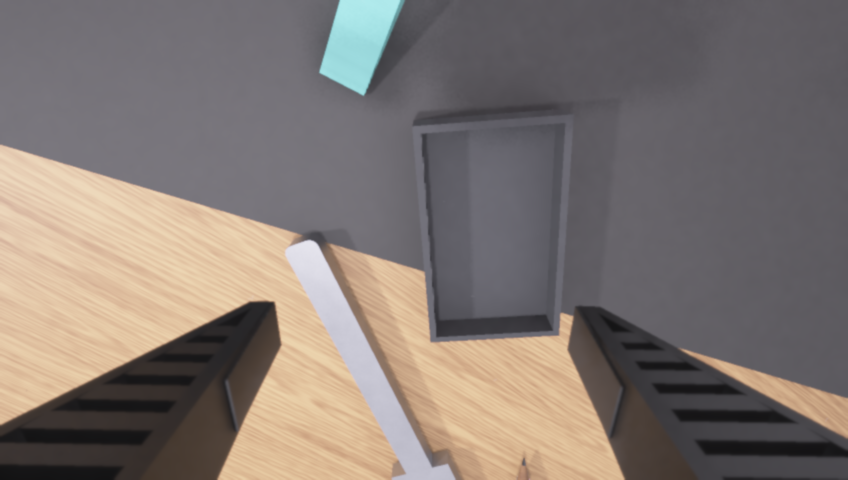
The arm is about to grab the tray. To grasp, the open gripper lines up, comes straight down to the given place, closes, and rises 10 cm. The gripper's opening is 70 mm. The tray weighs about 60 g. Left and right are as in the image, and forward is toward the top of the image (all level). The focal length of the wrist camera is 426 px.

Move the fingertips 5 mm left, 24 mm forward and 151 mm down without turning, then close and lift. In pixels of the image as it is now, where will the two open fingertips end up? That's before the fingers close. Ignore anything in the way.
(352, 122) and (482, 124)

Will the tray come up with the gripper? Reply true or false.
false
